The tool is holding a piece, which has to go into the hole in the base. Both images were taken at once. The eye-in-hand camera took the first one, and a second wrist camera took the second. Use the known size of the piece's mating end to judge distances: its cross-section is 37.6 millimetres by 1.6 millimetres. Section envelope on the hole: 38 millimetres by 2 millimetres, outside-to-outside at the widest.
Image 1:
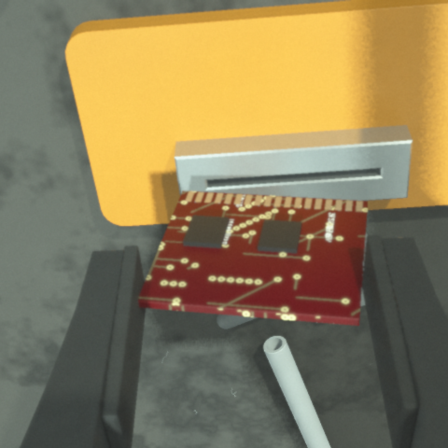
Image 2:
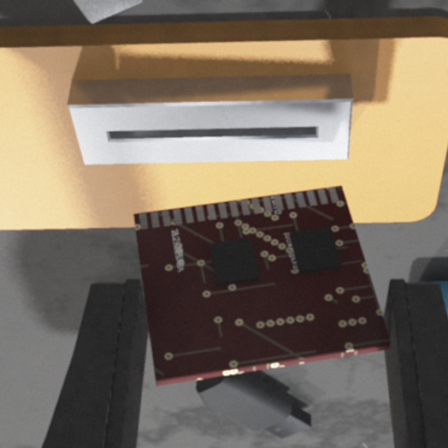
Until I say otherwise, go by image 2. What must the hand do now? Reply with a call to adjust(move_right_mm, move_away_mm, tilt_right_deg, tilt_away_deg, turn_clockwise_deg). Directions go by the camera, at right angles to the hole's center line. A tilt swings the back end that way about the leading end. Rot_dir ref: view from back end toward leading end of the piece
adjust(-5.1, -3.6, -10, 0, -2)
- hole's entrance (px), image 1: (293, 178)
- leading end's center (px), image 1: (273, 198)
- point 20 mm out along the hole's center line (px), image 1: (300, 233)
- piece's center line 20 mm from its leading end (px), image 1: (258, 259)
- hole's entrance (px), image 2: (212, 134)
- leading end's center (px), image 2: (238, 201)
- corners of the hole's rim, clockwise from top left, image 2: (108, 132), (316, 128), (316, 136), (110, 140)
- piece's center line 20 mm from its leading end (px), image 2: (258, 290)
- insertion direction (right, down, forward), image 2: [0.00, -0.83, 0.56]
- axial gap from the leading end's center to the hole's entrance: 13 mm
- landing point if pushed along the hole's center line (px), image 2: (239, 149)
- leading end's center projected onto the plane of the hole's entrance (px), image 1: (270, 164)
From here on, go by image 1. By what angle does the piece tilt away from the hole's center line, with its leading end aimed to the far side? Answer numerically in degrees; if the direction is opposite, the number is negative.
1
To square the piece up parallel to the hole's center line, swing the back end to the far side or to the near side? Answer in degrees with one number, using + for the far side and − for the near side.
1
